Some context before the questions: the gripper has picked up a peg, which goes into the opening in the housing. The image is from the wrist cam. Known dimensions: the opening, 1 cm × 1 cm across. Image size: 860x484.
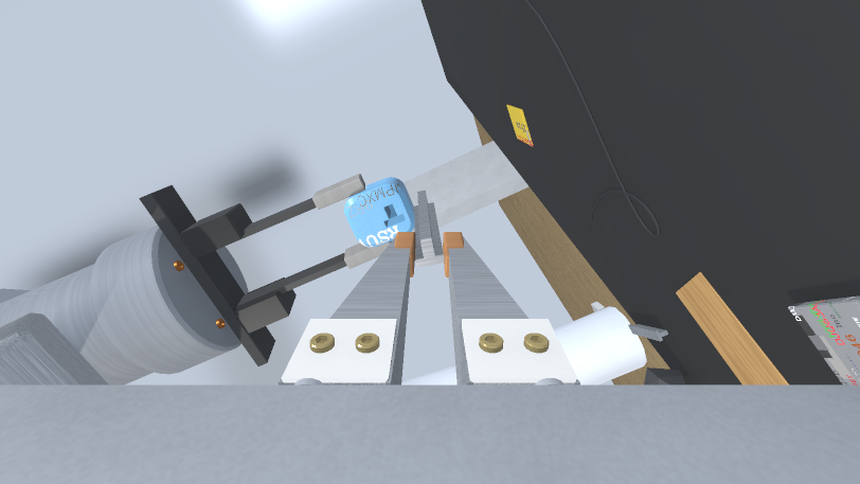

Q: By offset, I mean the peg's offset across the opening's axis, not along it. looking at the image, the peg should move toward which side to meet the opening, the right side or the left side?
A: the left side
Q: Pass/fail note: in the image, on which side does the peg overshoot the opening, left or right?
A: Right
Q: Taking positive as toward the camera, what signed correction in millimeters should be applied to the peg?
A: -8.7 mm
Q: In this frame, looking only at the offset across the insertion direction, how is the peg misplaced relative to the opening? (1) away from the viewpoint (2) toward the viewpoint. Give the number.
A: 2
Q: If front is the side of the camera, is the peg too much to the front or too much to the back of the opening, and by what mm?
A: Too much to the front, 8.7 mm.
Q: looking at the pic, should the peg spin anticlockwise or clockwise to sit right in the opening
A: anticlockwise
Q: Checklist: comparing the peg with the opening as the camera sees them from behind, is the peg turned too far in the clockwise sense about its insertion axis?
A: Yes
